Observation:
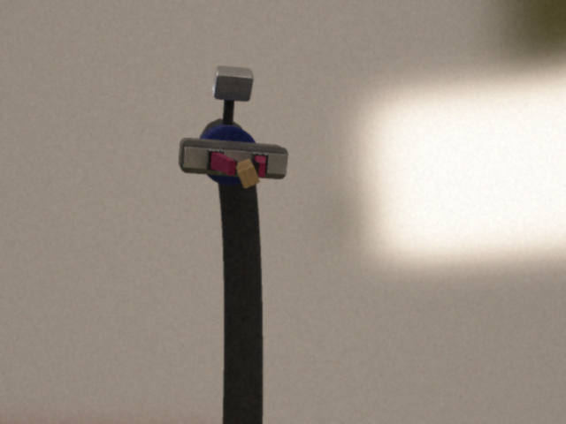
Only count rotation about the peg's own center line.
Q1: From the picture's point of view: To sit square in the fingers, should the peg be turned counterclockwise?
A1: No
